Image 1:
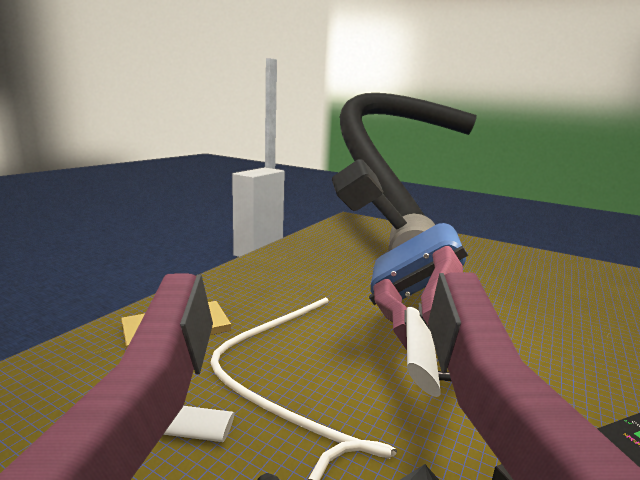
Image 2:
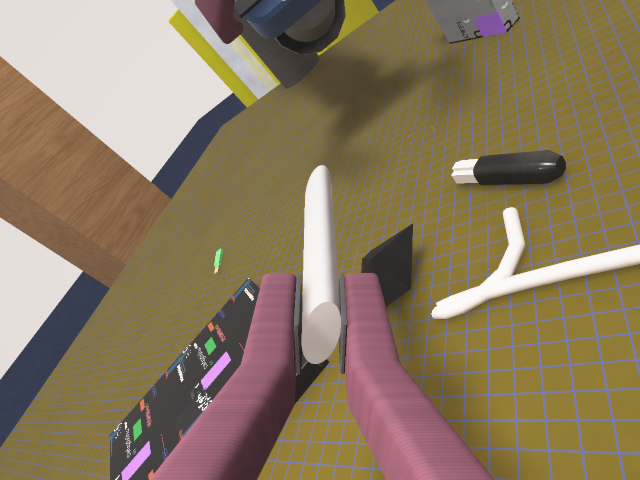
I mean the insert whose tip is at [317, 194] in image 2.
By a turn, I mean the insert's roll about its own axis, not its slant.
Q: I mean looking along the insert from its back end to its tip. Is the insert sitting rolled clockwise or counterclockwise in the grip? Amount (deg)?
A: Clockwise, 8°

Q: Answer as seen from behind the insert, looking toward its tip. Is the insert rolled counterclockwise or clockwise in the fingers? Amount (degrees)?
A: Clockwise, 8°

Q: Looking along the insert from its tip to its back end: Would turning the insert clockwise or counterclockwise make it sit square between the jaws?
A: Clockwise
